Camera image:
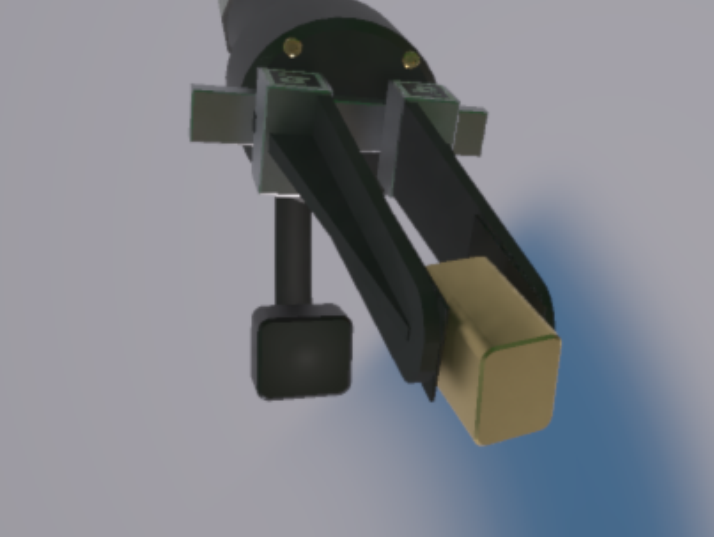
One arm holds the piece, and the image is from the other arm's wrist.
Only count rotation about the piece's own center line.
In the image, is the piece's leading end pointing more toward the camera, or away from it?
Toward
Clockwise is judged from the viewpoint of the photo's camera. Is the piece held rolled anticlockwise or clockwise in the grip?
Anticlockwise
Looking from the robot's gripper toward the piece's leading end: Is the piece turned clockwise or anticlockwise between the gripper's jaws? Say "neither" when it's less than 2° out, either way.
Clockwise
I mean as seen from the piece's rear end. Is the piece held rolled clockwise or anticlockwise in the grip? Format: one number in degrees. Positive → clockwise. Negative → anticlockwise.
6
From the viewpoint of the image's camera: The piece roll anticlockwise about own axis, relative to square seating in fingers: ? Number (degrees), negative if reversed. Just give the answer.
6
